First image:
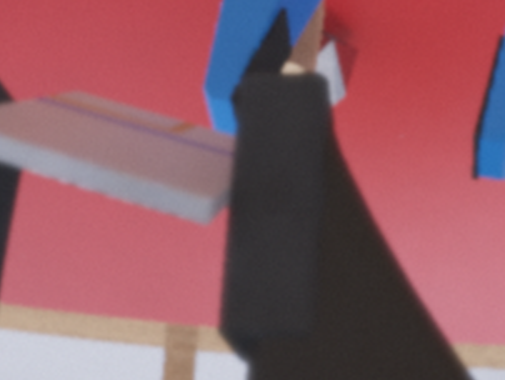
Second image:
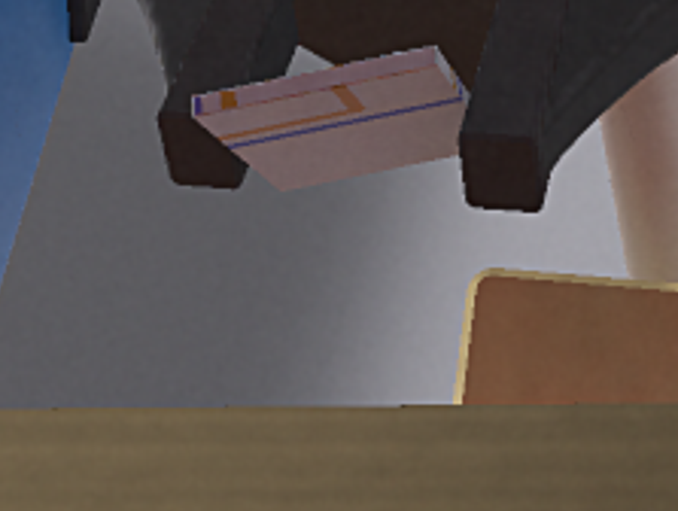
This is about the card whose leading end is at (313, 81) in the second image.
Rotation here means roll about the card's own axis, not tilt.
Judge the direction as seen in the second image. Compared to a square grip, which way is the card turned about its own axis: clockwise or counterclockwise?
Counterclockwise
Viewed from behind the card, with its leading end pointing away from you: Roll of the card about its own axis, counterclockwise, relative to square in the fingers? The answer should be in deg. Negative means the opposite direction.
-15
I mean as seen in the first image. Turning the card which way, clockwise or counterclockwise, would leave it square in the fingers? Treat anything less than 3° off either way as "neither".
Counterclockwise
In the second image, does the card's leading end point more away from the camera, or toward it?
Toward
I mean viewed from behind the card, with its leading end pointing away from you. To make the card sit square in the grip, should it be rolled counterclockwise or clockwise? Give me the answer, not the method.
Counterclockwise
